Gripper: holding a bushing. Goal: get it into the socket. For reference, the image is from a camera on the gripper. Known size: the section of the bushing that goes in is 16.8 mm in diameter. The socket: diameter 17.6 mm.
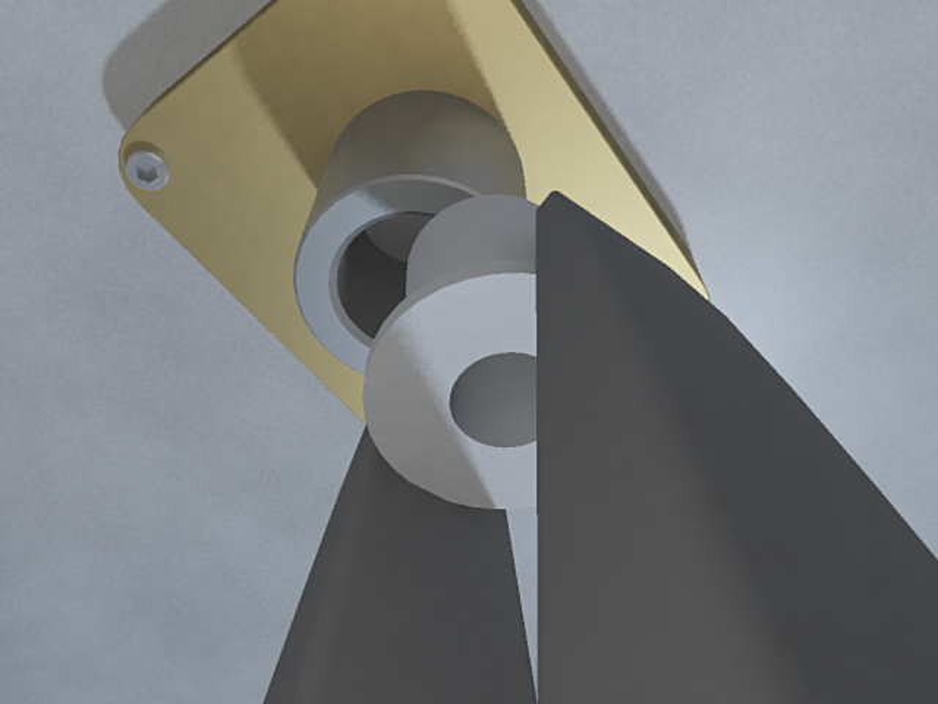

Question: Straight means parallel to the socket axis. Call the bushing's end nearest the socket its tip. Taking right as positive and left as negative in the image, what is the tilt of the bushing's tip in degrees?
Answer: -2°

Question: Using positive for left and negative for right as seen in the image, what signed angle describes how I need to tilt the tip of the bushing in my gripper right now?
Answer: -2°

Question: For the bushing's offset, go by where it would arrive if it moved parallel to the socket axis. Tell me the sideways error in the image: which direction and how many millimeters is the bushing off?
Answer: Right, 8.1 mm

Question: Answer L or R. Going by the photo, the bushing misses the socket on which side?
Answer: R

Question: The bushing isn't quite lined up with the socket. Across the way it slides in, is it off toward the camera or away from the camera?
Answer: toward

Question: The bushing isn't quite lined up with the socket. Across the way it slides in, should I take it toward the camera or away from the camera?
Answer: away

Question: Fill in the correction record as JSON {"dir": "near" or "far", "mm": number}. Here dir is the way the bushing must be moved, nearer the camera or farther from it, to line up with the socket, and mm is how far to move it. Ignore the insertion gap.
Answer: {"dir": "far", "mm": 8.0}
